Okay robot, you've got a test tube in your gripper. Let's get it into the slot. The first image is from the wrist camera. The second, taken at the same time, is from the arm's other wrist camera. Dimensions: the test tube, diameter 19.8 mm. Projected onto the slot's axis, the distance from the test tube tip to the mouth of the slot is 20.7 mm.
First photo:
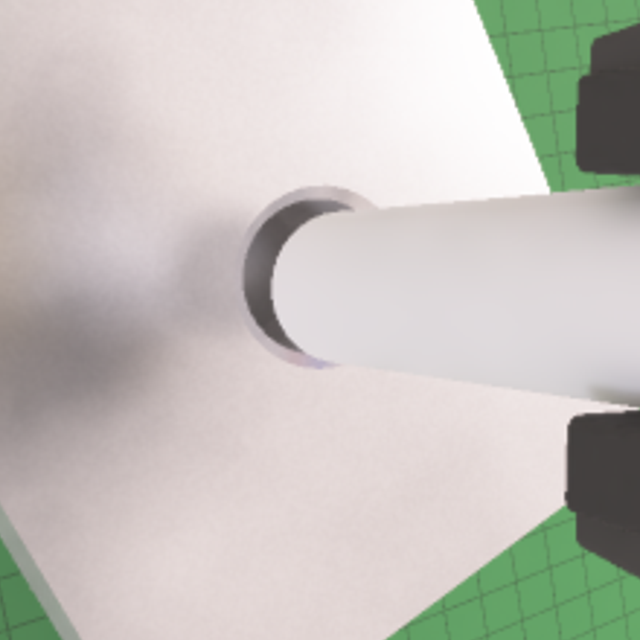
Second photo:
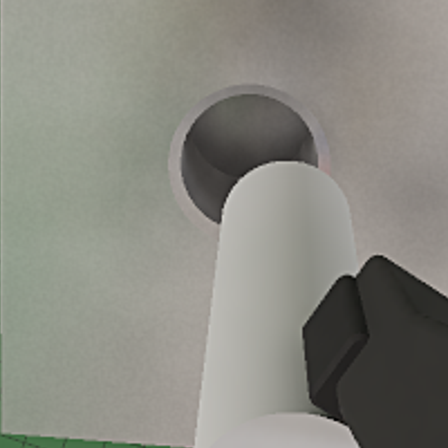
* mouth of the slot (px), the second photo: (249, 167)
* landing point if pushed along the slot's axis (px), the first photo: (281, 279)
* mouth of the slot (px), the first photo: (324, 277)
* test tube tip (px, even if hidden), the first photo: (341, 287)
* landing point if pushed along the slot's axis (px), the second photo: (282, 187)
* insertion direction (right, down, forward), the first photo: [-0.58, -0.04, 0.81]
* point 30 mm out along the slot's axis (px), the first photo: (418, 288)
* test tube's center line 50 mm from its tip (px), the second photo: (288, 358)
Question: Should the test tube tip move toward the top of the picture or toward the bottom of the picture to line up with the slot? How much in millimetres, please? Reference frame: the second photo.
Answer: up, 3.3 mm
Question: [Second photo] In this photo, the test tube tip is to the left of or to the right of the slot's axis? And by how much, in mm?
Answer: right, 5.6 mm
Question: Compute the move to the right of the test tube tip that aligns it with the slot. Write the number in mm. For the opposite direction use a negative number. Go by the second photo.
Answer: -5.6
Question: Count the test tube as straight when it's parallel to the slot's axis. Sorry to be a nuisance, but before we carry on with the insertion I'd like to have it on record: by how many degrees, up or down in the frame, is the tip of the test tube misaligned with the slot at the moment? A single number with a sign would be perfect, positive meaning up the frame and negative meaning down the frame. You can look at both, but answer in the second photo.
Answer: +2°
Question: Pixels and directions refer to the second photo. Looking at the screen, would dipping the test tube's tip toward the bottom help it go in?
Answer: Yes
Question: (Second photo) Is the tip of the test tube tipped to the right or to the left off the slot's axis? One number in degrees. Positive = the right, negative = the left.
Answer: +1
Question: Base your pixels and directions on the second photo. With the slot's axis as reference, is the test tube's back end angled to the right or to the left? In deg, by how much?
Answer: left, 1°
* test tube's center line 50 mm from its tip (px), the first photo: (551, 293)
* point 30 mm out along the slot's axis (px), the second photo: (249, 218)
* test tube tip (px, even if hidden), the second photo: (286, 222)
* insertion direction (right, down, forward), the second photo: [0.00, -0.46, 0.89]
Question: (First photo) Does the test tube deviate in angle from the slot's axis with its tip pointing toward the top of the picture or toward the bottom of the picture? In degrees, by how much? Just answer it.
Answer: down, 2°
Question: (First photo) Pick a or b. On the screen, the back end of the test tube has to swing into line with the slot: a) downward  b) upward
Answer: a
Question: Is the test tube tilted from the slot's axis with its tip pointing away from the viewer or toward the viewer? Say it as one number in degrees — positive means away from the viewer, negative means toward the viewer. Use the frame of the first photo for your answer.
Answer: 0
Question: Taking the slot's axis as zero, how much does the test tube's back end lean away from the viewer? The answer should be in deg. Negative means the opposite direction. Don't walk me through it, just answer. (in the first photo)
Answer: 0
